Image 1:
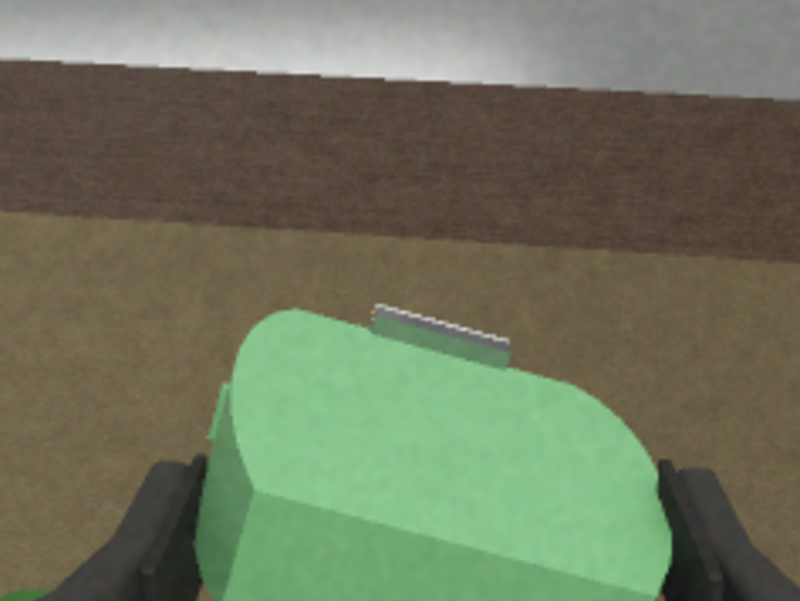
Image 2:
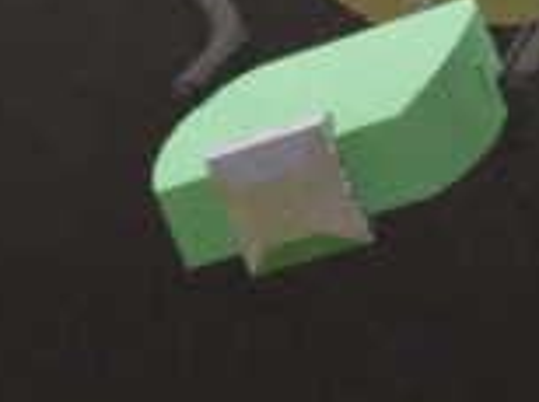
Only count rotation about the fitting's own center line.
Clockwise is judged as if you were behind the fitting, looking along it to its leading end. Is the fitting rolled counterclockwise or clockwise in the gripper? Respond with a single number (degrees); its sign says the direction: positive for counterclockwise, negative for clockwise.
-16
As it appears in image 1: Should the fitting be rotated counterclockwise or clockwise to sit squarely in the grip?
counterclockwise
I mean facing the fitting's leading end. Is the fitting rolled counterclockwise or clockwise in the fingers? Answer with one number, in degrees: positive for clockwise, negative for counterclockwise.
-16
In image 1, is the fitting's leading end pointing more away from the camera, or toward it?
away
